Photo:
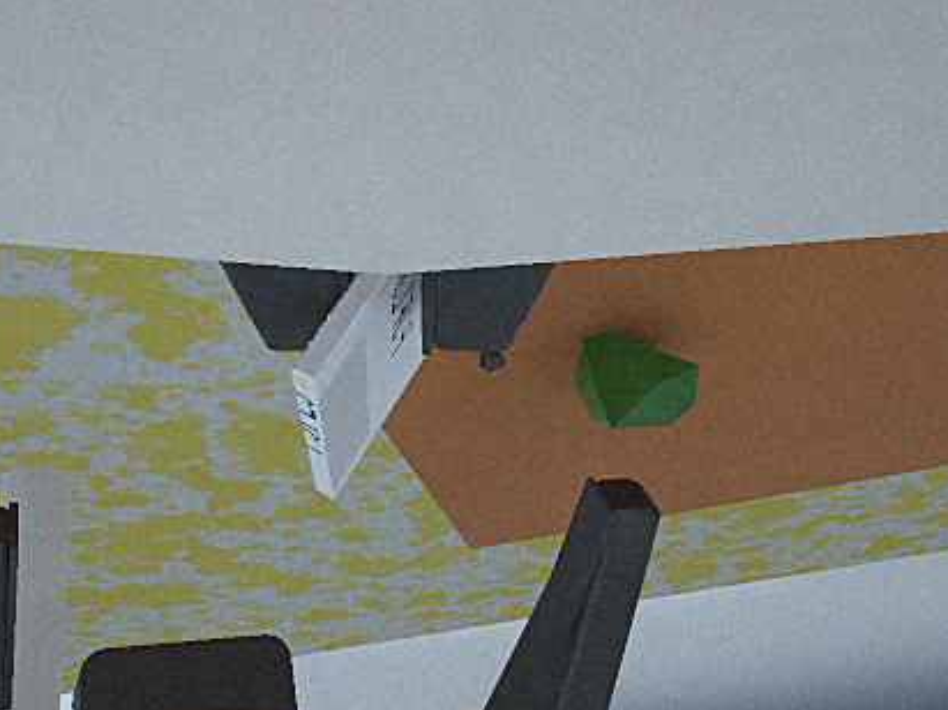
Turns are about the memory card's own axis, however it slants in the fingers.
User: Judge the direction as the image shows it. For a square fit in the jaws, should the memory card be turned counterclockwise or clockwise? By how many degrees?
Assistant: 31 deg counterclockwise
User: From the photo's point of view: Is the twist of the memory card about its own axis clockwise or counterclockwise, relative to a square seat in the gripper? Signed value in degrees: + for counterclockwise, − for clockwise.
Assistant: -31
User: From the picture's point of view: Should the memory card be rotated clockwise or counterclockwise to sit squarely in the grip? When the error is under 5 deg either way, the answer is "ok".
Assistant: Counterclockwise
